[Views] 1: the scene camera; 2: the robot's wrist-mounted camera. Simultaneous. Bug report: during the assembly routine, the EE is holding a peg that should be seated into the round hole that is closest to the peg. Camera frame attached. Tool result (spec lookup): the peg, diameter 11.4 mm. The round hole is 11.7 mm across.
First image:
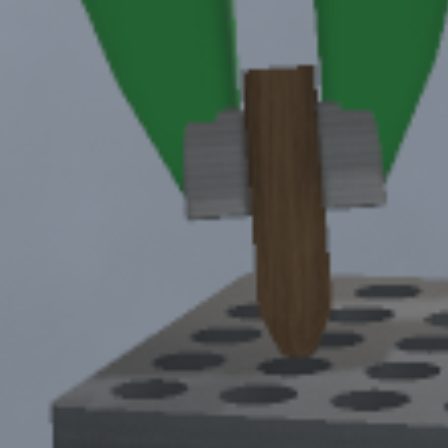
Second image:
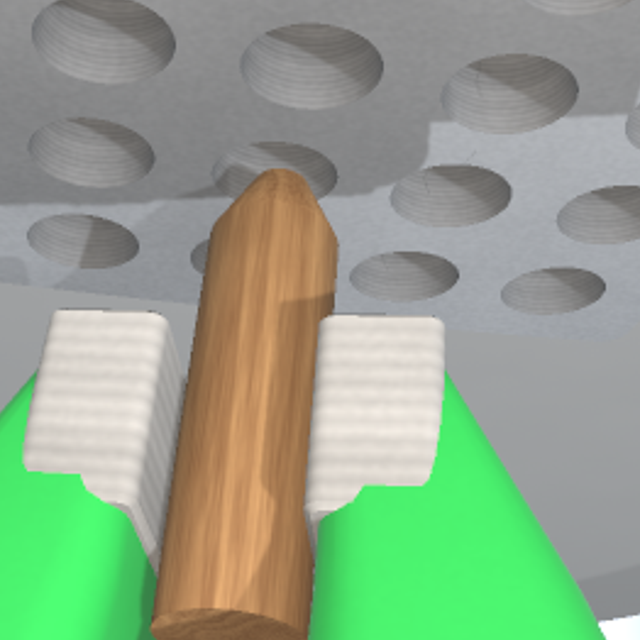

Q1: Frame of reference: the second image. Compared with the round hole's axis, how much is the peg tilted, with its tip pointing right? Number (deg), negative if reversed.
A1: 4
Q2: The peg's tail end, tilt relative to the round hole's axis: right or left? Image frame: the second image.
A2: left
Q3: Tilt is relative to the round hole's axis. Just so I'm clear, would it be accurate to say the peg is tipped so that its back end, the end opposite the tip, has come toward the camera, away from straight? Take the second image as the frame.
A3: Yes
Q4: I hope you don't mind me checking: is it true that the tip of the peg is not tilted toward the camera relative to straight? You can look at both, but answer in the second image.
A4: Yes
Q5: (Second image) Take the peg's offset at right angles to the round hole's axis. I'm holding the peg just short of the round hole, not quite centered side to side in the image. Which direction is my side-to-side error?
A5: Rightward.
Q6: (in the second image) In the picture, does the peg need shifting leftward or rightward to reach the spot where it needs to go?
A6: It needs shifting leftward.
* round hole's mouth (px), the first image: (294, 366)
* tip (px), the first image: (298, 355)
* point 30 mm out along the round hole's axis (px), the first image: (288, 169)
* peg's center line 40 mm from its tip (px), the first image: (279, 91)
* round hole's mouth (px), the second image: (274, 176)
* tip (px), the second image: (281, 186)
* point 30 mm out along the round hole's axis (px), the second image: (266, 489)
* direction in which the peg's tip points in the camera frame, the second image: [0.04, -0.73, 0.68]
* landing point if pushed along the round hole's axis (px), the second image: (281, 173)
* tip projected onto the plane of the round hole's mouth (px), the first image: (299, 365)
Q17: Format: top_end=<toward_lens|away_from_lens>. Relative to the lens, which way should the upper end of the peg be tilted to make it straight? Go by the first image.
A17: top_end=toward_lens
